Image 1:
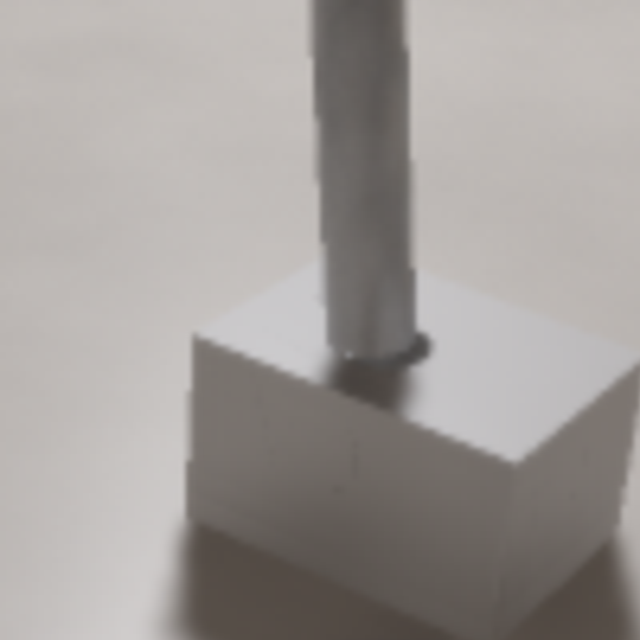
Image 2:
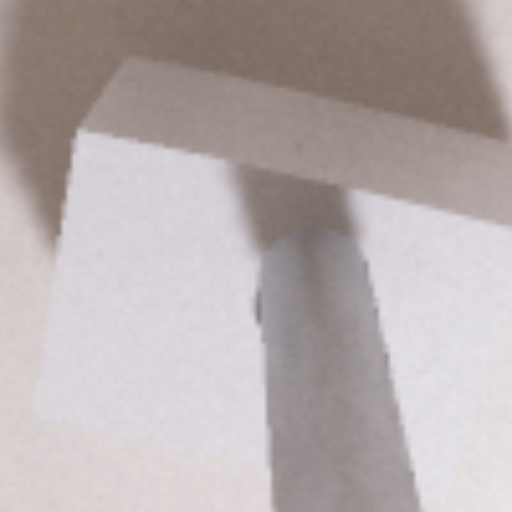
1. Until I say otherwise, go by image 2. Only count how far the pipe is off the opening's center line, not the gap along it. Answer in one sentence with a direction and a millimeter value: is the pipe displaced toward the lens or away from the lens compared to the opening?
It is displaced 4.6 mm toward the lens.

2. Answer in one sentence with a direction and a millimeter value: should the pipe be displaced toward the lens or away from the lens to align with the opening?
It should be displaced 4.6 mm away from the lens.

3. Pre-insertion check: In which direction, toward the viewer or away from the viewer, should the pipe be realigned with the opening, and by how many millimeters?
Away from the viewer, 4.6 mm

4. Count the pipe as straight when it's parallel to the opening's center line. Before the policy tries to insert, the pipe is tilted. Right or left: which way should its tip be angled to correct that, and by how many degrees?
Right, 7 degrees
